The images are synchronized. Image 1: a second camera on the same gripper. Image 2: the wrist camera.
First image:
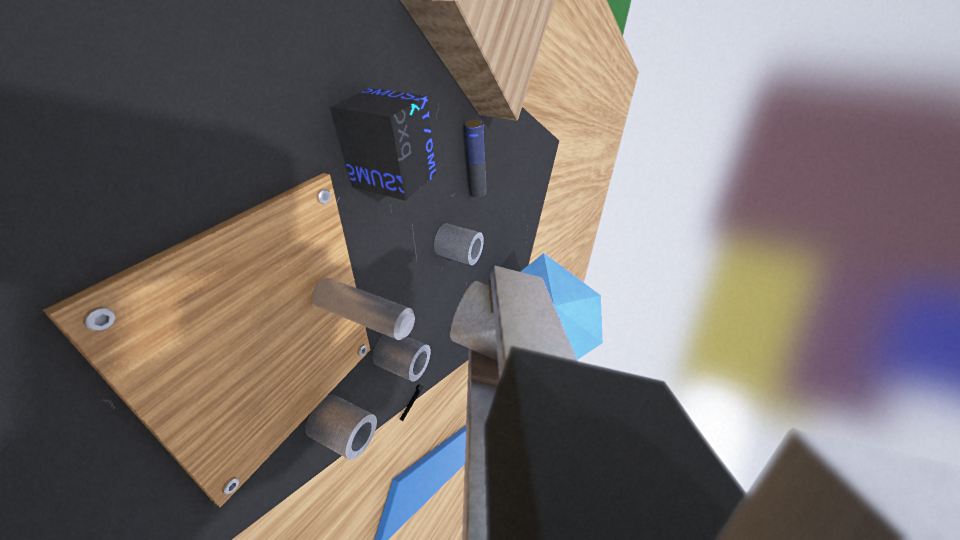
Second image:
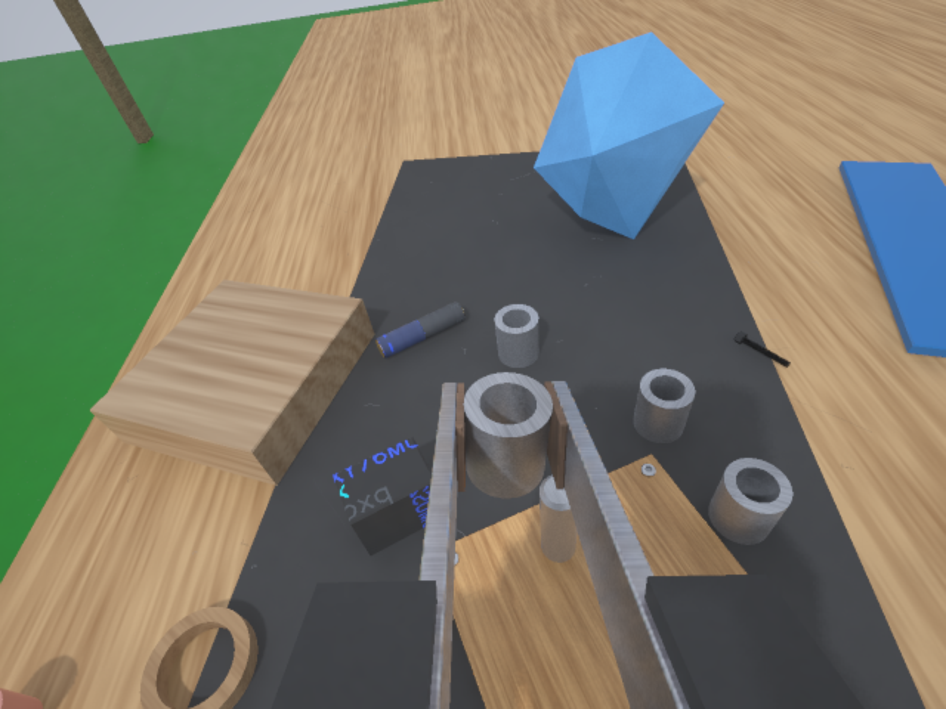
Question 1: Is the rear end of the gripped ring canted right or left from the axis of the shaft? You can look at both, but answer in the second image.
right

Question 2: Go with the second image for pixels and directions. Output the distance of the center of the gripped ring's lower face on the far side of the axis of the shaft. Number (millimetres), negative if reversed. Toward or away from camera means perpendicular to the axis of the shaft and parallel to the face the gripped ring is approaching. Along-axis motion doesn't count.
-4.9

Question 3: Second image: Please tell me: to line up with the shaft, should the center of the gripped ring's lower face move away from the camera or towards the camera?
away

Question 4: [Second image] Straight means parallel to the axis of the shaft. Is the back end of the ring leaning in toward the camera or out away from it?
away
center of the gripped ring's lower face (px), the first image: [464, 310]
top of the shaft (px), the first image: [407, 325]
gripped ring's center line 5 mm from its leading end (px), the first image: [479, 317]
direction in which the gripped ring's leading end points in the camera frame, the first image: [-0.90, -0.35, 0.25]
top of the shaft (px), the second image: [559, 489]
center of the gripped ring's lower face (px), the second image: [505, 465]
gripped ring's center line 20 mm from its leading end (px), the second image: [507, 408]
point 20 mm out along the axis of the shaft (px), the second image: [560, 449]
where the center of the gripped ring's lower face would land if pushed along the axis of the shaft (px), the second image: [510, 506]
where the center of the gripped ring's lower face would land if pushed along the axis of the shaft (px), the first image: [405, 289]

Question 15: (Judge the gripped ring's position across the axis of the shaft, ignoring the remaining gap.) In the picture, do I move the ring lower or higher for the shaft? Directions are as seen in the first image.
Move it lower in the picture.

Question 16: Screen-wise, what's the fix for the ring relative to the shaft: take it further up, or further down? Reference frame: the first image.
Take it further down on the screen.
